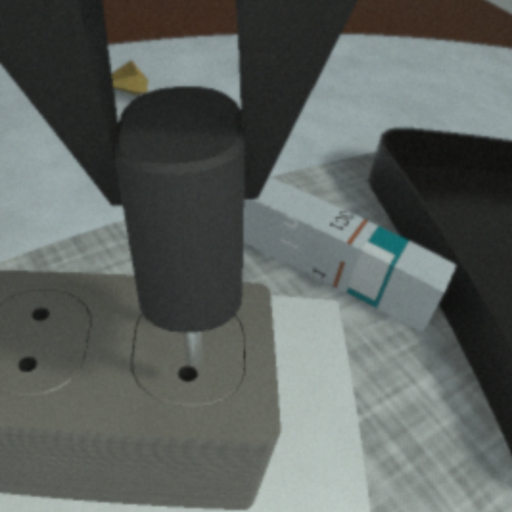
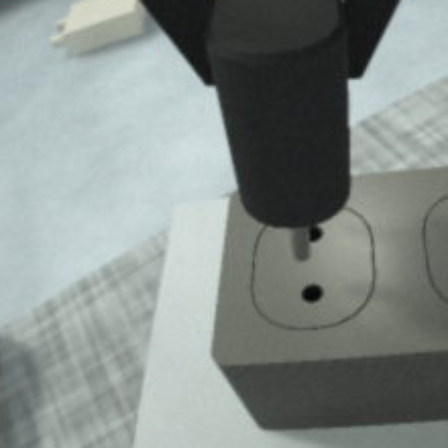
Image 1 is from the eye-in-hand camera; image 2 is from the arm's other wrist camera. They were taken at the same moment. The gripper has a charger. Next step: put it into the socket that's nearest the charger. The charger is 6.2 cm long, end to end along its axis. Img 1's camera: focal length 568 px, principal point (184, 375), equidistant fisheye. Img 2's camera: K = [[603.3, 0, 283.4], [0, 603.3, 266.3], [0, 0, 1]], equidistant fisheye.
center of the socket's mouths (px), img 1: (189, 346)
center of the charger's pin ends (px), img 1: (194, 332)
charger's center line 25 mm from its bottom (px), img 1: (189, 262)
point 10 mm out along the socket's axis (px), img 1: (191, 323)
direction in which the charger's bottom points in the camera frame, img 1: [0.06, 0.60, 0.80]
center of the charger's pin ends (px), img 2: (301, 224)
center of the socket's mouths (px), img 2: (312, 262)
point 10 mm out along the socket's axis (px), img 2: (305, 238)
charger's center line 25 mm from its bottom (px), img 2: (293, 151)
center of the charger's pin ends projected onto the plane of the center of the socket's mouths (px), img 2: (309, 250)
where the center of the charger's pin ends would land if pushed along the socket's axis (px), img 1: (192, 358)

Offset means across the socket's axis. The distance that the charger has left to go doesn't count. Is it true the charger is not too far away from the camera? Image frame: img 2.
No

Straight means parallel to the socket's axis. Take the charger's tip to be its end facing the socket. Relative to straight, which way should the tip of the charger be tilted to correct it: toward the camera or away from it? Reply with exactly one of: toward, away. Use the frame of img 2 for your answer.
toward

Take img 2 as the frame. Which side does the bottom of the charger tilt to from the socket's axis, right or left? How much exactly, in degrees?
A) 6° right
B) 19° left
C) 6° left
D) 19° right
C

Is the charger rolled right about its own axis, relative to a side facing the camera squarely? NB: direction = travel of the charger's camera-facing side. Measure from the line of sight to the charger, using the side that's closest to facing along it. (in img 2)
no

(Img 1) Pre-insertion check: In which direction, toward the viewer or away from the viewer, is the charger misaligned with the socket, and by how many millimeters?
Toward the viewer, 3.9 mm

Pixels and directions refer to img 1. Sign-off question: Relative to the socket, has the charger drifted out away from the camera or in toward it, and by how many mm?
In toward the camera, 3.9 mm
